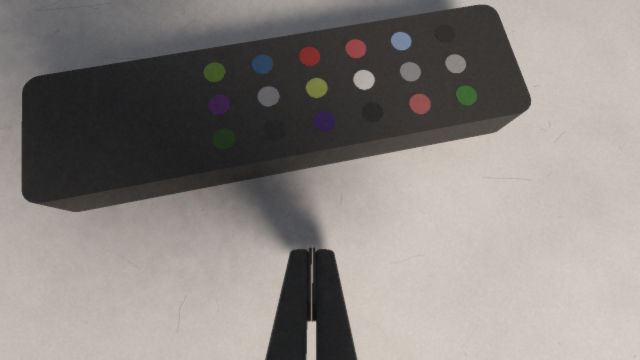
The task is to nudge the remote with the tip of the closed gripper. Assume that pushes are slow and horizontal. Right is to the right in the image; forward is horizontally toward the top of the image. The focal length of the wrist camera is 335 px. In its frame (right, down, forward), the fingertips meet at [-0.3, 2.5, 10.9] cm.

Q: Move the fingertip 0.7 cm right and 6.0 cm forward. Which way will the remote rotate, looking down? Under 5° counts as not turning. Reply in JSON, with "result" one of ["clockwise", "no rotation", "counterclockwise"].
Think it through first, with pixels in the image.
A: The push goes from [312, 256] to [331, 90].
In the image, it goes mostly up.
The center of mass is at [282, 106]. Projected to the push's height, it's at [283, 111].
The push's line passes right of the center of mass.
Pushing up, right of the center of mass, turns it counterclockwise.
Answer: {"result": "counterclockwise"}
